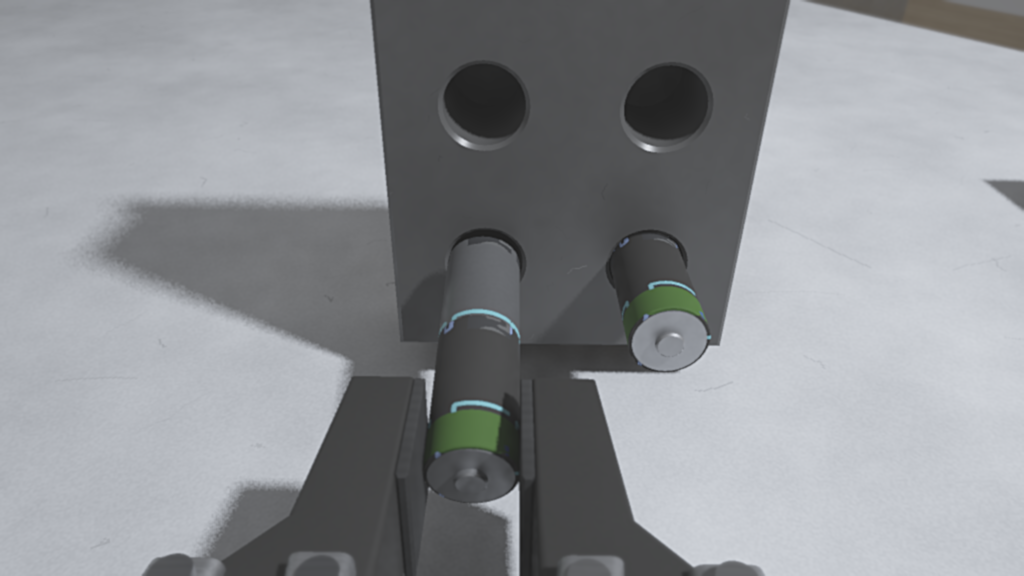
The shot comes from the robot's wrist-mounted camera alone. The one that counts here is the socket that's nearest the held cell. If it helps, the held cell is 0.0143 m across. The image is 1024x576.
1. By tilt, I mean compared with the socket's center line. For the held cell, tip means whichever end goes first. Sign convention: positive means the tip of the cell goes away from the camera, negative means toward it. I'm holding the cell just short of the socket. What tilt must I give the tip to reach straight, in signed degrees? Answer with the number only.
7.8
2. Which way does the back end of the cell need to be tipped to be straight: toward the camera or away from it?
The back end needs to be tipped toward the camera.
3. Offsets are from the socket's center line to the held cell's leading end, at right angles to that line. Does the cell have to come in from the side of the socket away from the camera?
No
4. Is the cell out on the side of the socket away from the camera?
No
